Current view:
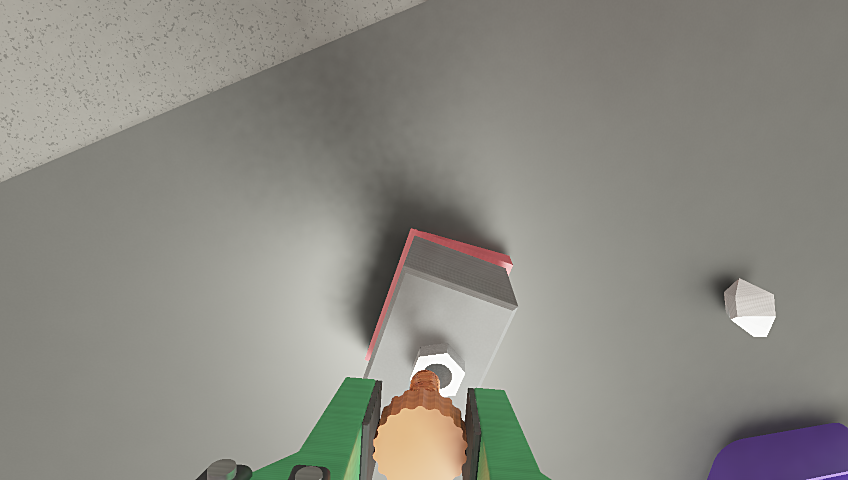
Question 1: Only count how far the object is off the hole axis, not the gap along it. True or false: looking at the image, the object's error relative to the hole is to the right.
False
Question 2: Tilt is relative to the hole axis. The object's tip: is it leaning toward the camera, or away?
away
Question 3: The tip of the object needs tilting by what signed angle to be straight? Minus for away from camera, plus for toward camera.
+9.1°
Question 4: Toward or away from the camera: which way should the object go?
Away from the camera
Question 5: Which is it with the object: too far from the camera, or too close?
Too close to the camera, 2.7 mm.
